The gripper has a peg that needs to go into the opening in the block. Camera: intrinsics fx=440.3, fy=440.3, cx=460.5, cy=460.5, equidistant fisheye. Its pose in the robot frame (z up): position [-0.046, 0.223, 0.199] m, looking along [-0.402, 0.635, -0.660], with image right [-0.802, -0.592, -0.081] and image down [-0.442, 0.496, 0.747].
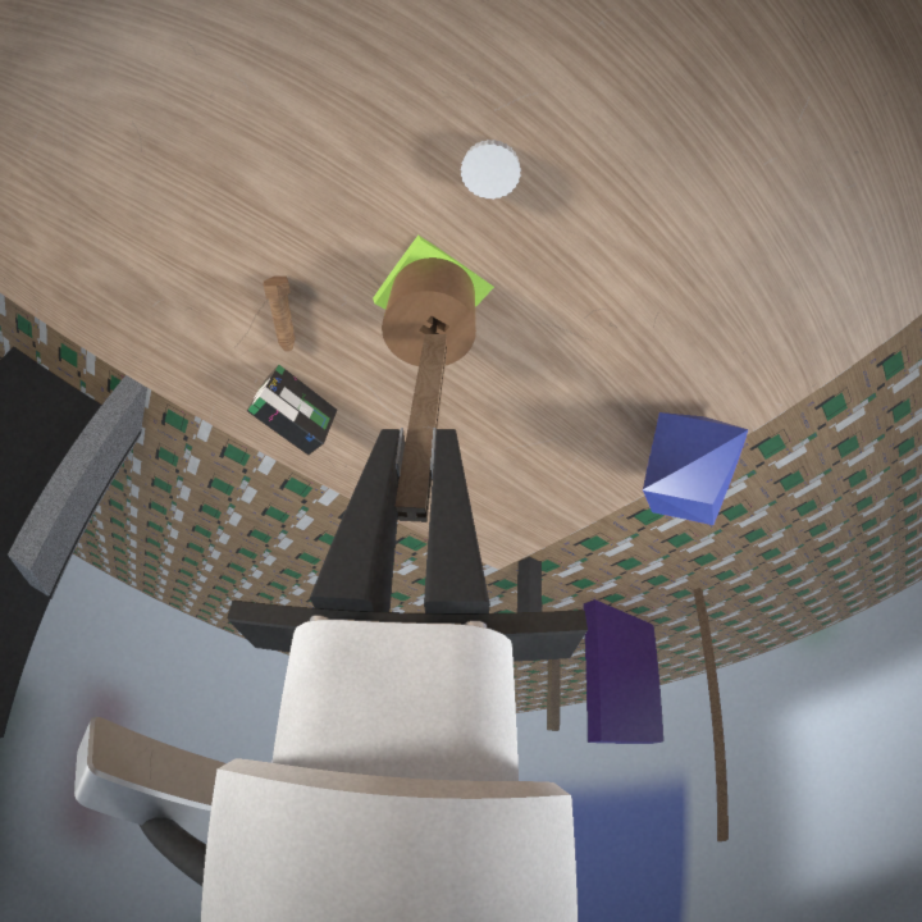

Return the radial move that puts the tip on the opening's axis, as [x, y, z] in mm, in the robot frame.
[2.0, -0.8, 0.2]

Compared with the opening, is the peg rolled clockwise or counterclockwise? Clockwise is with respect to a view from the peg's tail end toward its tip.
Counterclockwise

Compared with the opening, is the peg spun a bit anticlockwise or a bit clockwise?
anticlockwise

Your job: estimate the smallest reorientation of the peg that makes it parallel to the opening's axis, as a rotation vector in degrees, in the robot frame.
[4, 0, 0]

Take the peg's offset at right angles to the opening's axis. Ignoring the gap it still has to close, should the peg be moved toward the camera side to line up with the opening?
Yes

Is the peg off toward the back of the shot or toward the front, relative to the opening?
Toward the back

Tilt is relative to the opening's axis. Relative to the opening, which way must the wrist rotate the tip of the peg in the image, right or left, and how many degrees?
Left, 2 degrees

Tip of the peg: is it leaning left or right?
Right.

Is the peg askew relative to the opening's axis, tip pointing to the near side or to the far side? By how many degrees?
Near side, 3°

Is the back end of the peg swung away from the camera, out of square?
Yes
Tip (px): [436, 342]
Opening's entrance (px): [434, 328]
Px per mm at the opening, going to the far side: 1.9
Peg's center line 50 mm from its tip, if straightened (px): [428, 428]
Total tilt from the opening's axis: 4°
